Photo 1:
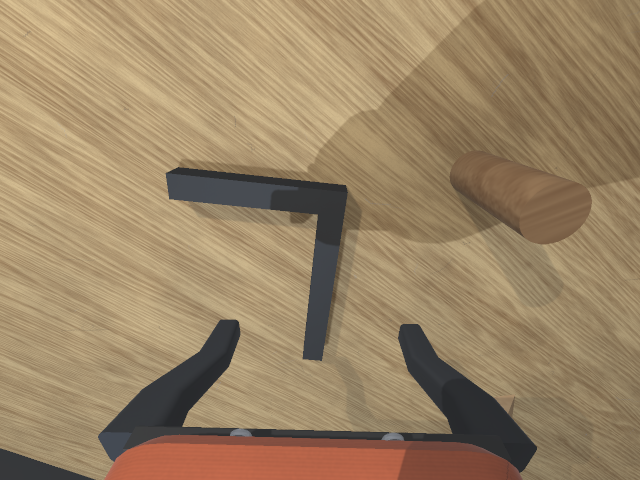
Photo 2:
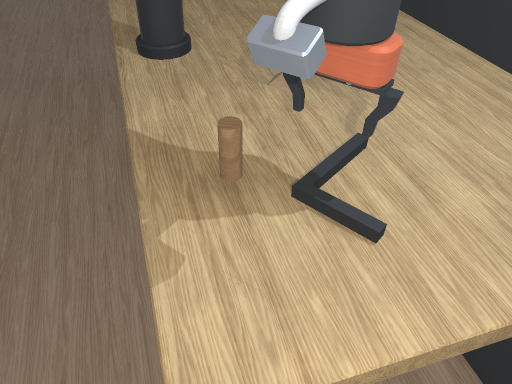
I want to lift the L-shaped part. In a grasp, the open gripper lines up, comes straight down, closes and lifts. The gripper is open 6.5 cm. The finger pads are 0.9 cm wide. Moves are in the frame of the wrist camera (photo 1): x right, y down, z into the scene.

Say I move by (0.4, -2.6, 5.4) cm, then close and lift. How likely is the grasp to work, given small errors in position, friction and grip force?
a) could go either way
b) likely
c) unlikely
a

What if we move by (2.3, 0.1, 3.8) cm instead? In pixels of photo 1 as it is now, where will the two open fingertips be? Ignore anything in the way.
(301, 309) and (421, 312)

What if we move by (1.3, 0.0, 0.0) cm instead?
(270, 328) and (430, 332)

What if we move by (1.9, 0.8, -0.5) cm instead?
(283, 352) and (450, 356)

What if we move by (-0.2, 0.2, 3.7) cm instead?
(256, 311) and (376, 314)

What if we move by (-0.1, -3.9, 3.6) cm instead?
(256, 233) and (377, 236)

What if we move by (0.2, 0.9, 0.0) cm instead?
(245, 350) and (404, 354)
